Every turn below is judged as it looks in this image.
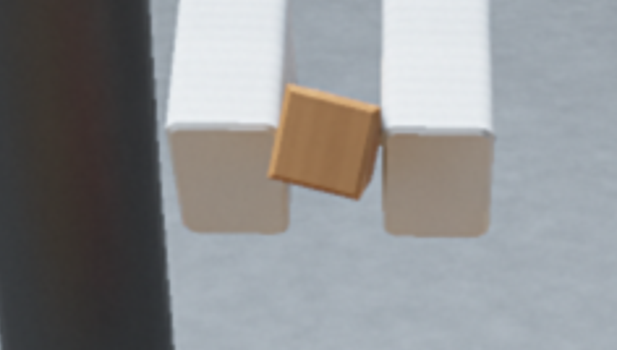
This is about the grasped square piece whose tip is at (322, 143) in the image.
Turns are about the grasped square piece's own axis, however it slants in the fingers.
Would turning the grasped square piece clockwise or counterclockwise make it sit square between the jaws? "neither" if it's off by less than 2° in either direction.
counterclockwise
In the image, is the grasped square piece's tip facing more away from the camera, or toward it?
toward
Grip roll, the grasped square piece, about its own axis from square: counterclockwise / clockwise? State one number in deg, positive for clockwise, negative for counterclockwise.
13
